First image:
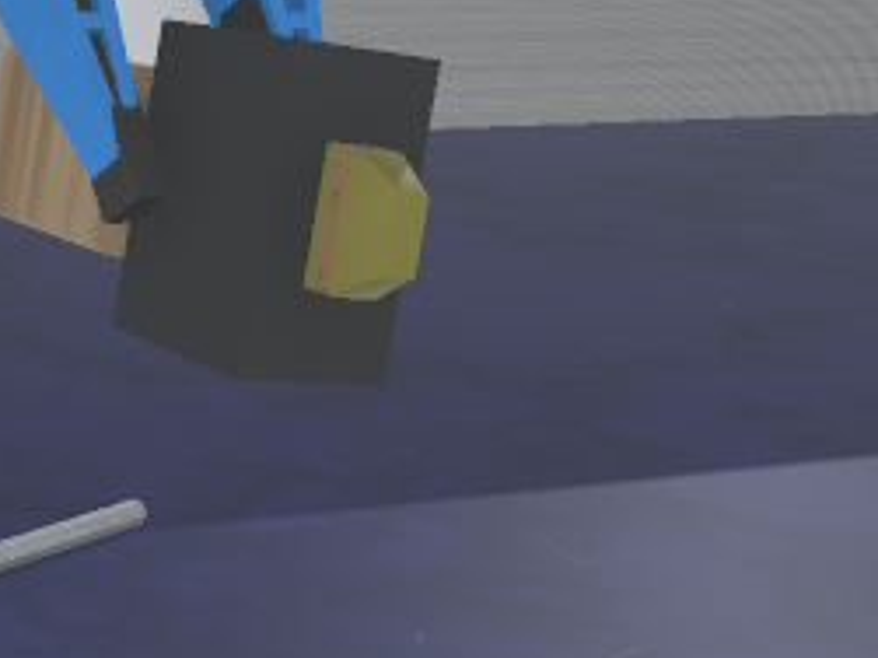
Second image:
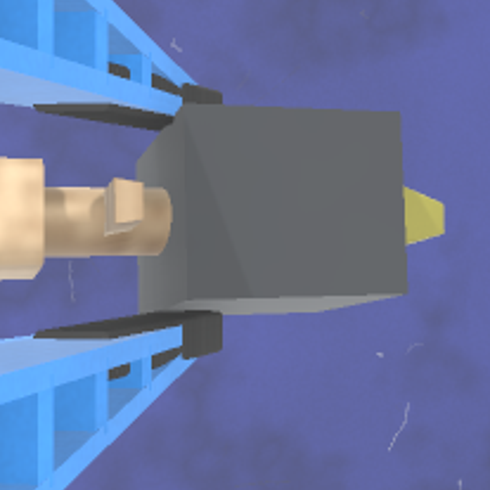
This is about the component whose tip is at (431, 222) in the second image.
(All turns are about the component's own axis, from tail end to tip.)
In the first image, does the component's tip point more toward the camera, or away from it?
Toward

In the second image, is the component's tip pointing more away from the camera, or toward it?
Away

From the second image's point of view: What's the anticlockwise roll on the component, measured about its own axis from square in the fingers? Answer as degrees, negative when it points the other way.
7

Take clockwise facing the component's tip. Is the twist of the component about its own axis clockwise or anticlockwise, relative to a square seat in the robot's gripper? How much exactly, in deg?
Clockwise, 7°

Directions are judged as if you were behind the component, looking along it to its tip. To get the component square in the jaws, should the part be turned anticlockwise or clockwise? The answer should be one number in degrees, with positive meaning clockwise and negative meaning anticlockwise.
7
